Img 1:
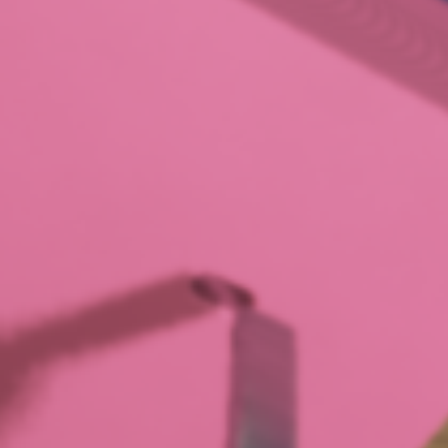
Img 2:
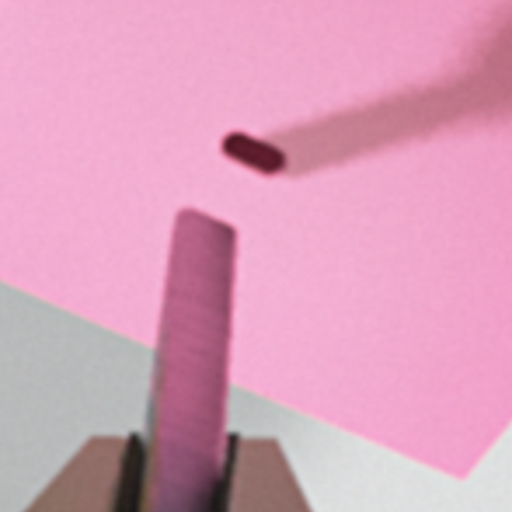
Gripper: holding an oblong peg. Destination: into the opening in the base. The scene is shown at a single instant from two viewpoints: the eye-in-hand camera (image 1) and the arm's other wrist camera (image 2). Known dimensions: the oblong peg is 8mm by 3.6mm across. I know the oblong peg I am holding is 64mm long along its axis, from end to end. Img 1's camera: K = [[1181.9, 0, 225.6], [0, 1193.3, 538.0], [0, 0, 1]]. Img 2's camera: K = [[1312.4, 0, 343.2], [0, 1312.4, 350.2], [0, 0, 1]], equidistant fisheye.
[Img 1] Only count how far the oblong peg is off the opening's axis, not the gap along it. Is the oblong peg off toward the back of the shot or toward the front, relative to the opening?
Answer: Toward the front

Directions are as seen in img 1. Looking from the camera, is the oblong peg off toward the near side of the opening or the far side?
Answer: Near side

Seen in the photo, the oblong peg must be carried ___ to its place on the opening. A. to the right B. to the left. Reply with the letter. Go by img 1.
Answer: B

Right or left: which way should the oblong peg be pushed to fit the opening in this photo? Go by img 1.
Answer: It should be pushed to the left.

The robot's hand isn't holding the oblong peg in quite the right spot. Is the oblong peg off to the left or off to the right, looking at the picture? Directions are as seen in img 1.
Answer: It's off to the right.
